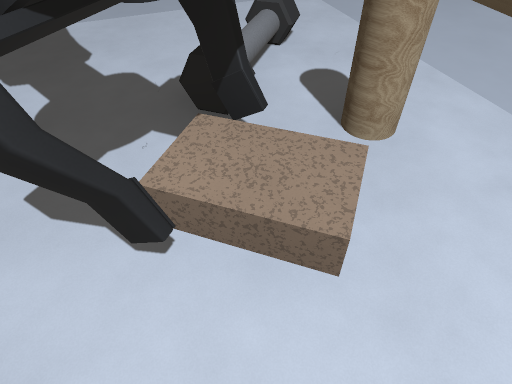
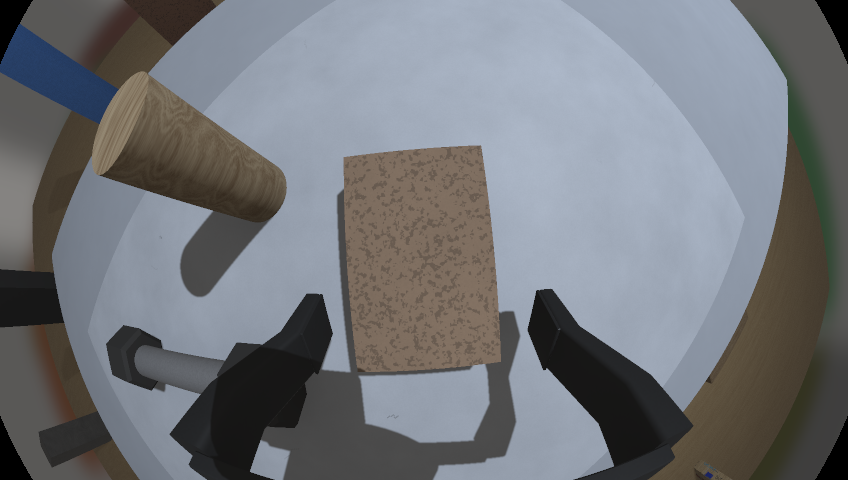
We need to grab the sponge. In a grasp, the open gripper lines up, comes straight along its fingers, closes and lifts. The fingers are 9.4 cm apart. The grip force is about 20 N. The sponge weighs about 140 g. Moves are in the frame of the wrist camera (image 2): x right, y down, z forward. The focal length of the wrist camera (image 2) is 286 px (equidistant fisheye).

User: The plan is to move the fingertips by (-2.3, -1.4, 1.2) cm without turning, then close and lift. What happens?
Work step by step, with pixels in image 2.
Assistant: Open fingertips: (293, 280) and (478, 279)
Their height above the table: 1.3 cm
Way in: a finger hits the sponge at (499, 330).
Answer: A finger hits the sponge on the way in.

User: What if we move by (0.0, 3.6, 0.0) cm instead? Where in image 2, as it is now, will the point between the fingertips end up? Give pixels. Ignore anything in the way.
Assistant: (429, 387)

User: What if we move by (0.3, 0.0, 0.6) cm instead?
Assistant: (437, 312)

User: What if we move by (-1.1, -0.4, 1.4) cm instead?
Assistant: (406, 300)

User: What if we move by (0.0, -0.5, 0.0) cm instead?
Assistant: (429, 306)

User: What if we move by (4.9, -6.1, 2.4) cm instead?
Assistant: (518, 189)
